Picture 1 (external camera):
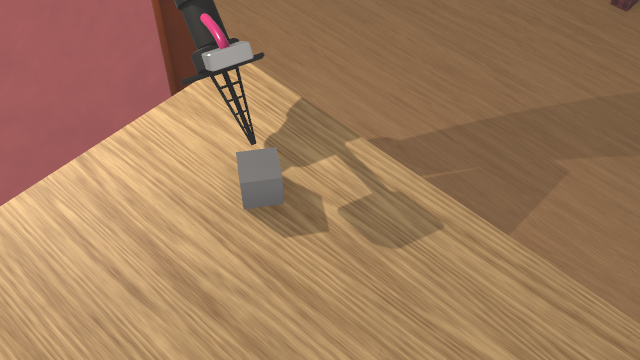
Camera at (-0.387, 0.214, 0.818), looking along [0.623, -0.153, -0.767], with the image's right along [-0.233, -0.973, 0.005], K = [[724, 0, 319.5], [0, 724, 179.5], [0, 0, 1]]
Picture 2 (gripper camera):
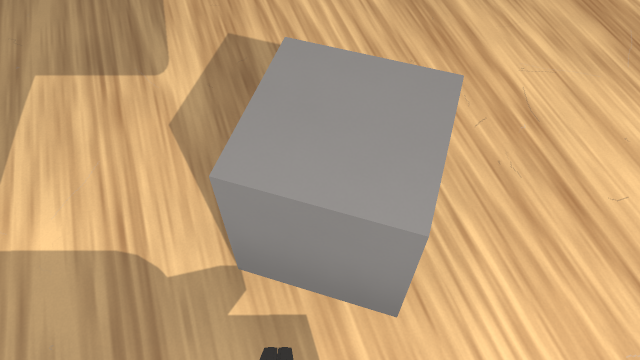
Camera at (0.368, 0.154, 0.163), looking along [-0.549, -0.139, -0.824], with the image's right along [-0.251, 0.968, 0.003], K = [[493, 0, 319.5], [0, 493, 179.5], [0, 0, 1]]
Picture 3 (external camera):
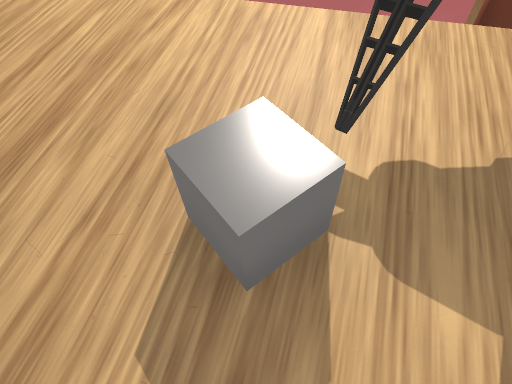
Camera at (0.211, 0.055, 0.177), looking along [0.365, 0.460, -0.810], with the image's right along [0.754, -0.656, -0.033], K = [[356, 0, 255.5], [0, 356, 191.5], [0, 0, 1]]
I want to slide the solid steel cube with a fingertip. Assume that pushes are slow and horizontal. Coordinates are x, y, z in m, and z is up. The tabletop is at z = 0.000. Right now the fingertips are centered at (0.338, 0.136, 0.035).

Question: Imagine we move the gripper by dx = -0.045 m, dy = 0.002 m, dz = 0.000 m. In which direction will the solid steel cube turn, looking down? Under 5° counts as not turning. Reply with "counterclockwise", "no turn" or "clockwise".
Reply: no turn

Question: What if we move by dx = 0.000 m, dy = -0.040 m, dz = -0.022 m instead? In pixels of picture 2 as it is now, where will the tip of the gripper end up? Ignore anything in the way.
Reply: (155, 342)

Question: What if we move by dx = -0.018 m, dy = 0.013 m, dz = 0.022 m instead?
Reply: (349, 268)
